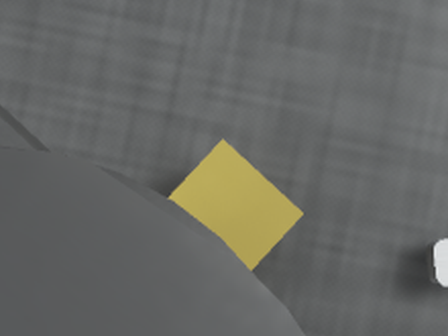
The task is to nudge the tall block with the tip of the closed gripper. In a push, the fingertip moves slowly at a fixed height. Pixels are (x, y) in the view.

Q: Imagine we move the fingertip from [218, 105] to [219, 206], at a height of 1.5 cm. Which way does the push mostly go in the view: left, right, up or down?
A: down

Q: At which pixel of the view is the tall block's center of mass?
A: [221, 220]

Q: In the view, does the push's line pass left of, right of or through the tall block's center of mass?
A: Through it

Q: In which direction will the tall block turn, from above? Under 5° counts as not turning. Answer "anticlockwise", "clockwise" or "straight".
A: straight
